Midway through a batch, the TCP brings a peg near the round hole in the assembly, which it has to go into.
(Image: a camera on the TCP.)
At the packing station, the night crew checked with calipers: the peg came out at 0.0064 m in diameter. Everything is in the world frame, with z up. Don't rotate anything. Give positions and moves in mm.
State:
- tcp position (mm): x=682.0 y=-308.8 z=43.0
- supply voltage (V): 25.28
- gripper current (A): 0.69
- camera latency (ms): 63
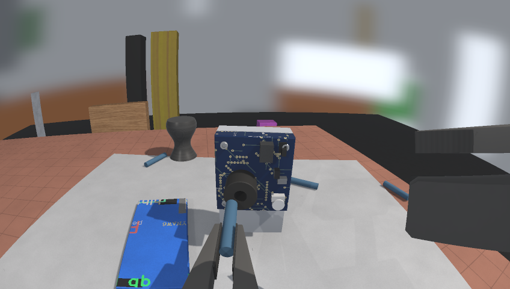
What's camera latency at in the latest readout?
63 ms
